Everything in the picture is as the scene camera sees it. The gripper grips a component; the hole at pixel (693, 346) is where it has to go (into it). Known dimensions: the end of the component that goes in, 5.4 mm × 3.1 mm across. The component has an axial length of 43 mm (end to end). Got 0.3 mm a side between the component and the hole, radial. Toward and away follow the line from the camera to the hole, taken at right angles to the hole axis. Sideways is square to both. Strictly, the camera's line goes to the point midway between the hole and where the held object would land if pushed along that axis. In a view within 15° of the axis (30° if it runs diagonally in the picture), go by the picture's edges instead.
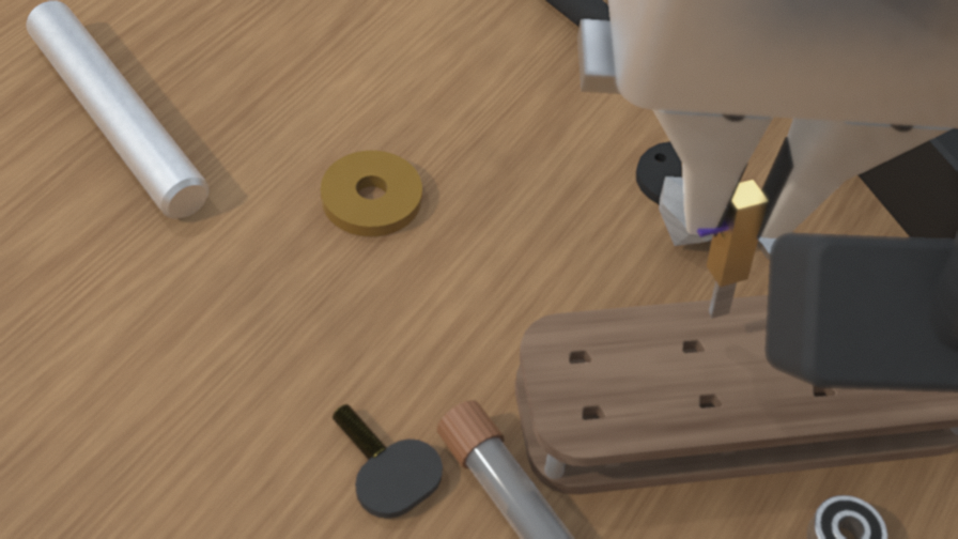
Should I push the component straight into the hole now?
Not yet. Swing the component's back end 5° to the right and 3° nearer to the camera, pivoting on its tip. Roll it 11° clockwise, as seen from its back end. Move the component 3.0 mm to the left and 5.3 mm nearer to the camera. Then slide it straight in.
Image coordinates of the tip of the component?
[717, 312]
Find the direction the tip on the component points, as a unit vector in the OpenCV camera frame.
[0.00, 0.67, 0.75]
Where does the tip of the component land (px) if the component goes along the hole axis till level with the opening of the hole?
[709, 335]
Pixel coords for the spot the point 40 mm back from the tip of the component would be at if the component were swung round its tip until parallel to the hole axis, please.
[754, 213]
